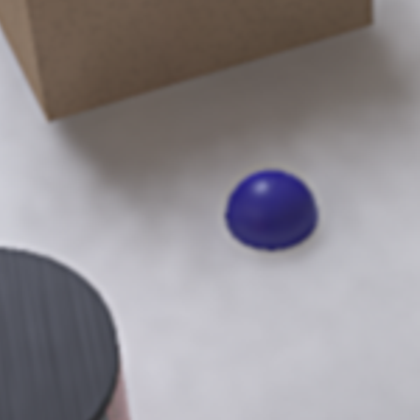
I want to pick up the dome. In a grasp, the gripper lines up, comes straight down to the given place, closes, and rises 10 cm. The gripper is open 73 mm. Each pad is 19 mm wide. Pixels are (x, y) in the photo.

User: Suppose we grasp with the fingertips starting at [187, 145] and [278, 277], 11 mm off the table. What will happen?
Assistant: It slips out of the fingers as they lift.
